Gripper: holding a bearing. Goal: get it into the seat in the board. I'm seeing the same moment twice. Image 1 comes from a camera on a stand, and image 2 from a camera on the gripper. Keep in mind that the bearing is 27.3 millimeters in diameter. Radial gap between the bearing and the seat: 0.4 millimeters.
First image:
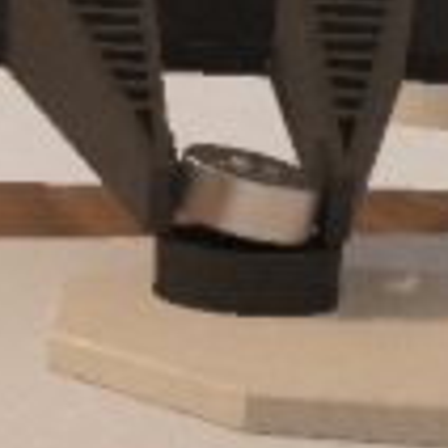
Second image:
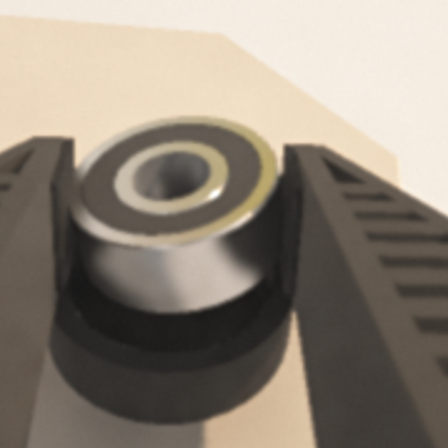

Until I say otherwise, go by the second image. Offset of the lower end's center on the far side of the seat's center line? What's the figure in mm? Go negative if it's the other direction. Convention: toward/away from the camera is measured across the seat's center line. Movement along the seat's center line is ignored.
1
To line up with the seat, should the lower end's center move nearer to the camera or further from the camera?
nearer
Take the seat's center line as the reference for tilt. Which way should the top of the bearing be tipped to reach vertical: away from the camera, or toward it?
toward
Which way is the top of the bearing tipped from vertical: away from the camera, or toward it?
away
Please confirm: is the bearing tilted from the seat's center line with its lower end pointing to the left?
no
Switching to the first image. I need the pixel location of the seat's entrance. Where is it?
[248, 239]
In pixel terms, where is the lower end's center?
[240, 217]
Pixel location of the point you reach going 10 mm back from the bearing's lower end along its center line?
[253, 168]
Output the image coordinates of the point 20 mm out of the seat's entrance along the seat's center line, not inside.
[253, 137]
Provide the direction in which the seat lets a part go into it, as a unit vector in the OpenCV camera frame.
[-0.02, 0.99, 0.11]
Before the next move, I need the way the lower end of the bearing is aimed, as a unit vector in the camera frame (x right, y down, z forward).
[-0.19, 0.96, 0.22]
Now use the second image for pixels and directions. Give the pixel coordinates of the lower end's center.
[184, 238]
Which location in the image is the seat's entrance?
[169, 267]
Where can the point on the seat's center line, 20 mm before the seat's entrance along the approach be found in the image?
[171, 155]
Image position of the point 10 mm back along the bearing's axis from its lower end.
[171, 179]
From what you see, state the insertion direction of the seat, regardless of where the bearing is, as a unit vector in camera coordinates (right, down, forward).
[-0.05, 0.69, 0.72]
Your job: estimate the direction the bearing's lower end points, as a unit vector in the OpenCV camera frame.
[0.13, 0.74, 0.66]
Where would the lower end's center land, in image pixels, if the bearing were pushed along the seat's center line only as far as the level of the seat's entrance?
[183, 260]
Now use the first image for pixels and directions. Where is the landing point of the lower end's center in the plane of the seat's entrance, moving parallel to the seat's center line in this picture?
[238, 239]
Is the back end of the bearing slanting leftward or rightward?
It slants rightward.
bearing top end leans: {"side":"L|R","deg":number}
{"side":"R","deg":11}
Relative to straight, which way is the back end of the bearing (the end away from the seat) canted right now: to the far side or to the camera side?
Camera side
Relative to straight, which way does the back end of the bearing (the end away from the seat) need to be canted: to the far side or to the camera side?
Far side
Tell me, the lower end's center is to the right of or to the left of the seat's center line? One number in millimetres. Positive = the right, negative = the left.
-2
